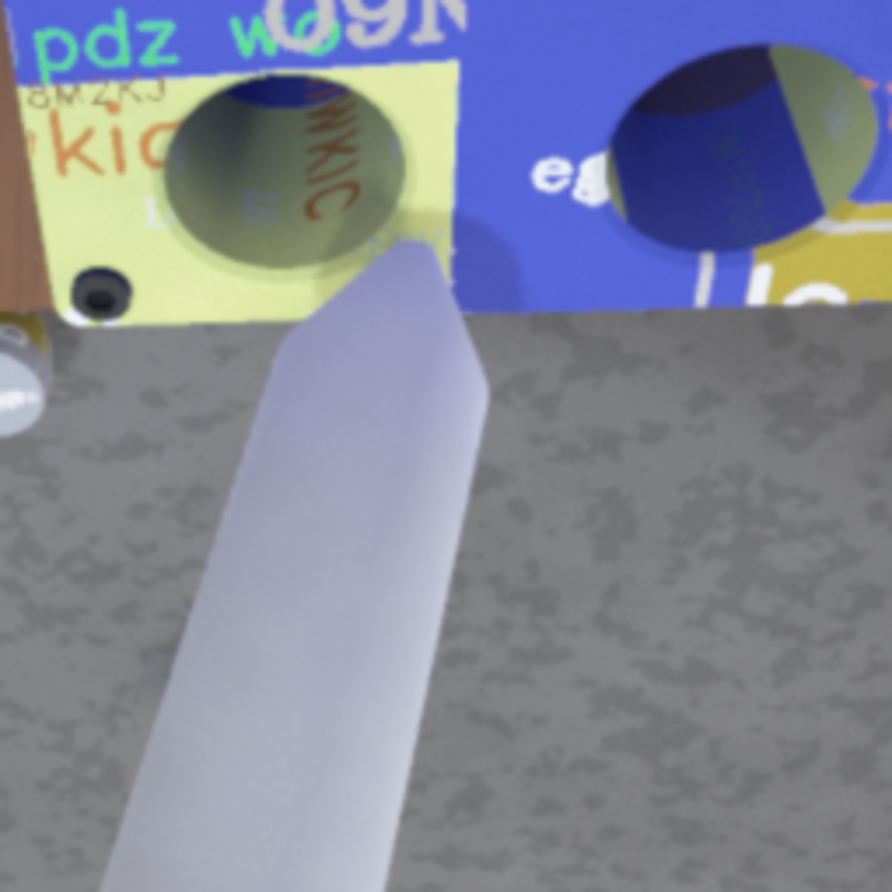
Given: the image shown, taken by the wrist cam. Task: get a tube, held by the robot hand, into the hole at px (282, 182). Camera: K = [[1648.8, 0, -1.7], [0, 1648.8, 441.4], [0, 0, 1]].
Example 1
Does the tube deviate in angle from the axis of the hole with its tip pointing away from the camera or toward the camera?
Toward
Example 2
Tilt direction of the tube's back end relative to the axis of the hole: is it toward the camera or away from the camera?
Away
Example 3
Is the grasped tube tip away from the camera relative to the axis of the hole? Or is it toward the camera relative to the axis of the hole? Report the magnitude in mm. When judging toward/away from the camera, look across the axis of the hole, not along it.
Away, 10 mm
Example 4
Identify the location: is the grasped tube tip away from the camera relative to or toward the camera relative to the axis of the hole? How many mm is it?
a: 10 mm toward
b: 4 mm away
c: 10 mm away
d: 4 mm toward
c
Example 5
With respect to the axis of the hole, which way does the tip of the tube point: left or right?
Right
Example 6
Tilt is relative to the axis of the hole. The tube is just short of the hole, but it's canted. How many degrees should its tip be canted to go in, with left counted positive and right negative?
+12°
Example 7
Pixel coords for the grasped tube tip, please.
(412, 258)
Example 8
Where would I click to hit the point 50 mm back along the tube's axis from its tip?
(307, 648)
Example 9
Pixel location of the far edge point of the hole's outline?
(287, 275)
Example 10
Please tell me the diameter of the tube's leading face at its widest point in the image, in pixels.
51 px
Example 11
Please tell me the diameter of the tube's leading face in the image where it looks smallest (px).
37 px
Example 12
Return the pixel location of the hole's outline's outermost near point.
(277, 78)
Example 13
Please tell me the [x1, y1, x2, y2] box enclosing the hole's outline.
[162, 78, 405, 275]
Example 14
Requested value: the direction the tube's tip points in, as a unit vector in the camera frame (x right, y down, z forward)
[0.33, -0.73, 0.60]
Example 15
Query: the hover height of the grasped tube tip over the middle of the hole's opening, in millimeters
1 mm
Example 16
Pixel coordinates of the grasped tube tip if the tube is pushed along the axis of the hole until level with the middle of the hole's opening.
(412, 254)
